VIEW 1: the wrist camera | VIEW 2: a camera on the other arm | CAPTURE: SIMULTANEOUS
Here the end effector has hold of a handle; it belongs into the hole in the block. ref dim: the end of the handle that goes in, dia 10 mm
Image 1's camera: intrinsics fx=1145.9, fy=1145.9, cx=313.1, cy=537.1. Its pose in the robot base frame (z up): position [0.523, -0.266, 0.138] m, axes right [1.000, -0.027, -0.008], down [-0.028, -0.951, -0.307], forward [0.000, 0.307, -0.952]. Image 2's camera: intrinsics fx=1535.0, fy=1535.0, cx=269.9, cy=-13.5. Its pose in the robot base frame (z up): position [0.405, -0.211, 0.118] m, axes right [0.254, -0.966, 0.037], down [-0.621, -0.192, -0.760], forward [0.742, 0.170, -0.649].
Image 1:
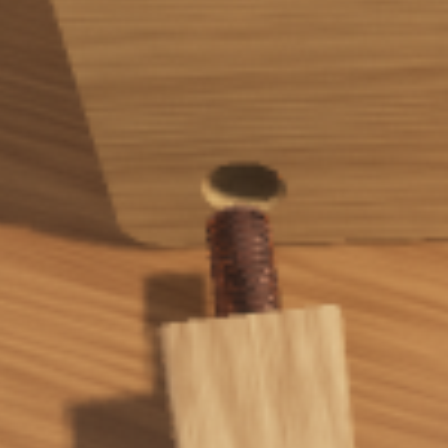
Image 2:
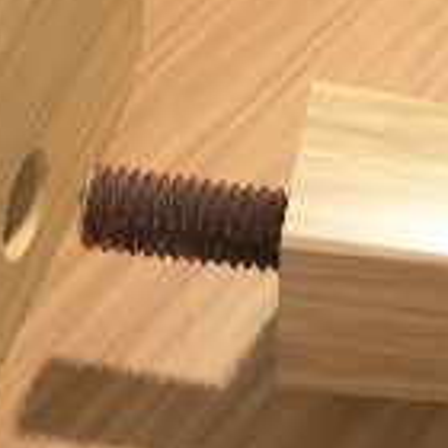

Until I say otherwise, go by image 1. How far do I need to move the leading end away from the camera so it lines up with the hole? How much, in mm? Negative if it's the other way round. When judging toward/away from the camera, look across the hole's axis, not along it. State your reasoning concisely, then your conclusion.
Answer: Image 1: leading end at (237, 222), hole at (244, 189)
Image 2: leading end at (89, 205), hole at (26, 203)
Let g be the gap along the axis, d the offset away from image 1's camera, and s the offset to the right in image 1
s ≈ -1.1 mm
In image 1 it looks 4.9 mm out along the axis: 0.82 g + 0.57 d = 4.9
In image 2 it looks -1.3 mm across the axis (down is positive): 0.68 d - 0.74 s = -1.3
Solving: g = 8.1 mm, d = -3.1 mm
=> 3.1
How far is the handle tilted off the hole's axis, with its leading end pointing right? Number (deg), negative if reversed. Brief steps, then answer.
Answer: Leading end at (237, 222)
30 mm back along its center line: (259, 400)
If it were straight, that would be at (238, 404)
The difference has a component of 20.5 px right
At about 7.0 px/mm, that's 20.5 / 7.0 = 2.9 mm
Its rear end leans asin(2.9 / 30) = 6° that way, so its leading end points left
=> -6
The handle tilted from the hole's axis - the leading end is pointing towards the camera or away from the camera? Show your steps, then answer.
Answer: Leading end at (237, 222)
30 mm back along its center line: (259, 400)
If it were straight, that would be at (238, 404)
The difference has a component of 2.6 px towards the camera
At about 2.94 px/mm, that's 2.6 / 2.94 = 0.9 mm
Its rear end leans asin(0.9 / 30) = 2° that way, so its leading end points away from the camera
=> away
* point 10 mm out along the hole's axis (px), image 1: (244, 244)
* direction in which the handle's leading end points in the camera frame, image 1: [-0.13, -0.94, 0.33]
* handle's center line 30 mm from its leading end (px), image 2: (355, 240)
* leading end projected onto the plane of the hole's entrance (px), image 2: (21, 190)
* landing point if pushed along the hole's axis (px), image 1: (237, 176)
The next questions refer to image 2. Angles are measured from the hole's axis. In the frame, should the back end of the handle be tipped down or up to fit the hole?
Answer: down
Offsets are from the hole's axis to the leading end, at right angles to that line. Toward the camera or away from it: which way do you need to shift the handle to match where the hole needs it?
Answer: Away
